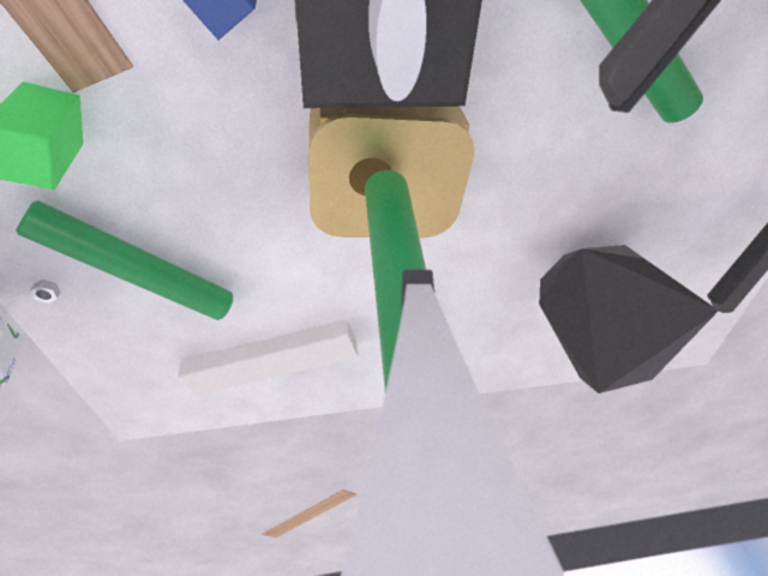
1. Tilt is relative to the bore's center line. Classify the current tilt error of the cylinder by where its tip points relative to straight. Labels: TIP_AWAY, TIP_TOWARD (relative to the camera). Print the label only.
TIP_AWAY
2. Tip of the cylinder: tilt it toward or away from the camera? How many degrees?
Toward, 2°
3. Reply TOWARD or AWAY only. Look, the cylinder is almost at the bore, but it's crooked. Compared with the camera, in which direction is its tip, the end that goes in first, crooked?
AWAY
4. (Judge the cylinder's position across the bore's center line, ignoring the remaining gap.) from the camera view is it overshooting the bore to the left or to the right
to the right
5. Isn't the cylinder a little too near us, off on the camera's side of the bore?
No
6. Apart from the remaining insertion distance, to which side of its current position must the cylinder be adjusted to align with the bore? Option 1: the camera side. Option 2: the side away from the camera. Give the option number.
1
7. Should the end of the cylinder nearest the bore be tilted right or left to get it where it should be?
left
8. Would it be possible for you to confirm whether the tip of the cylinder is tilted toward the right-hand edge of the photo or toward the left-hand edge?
It is tilted toward the right-hand edge.
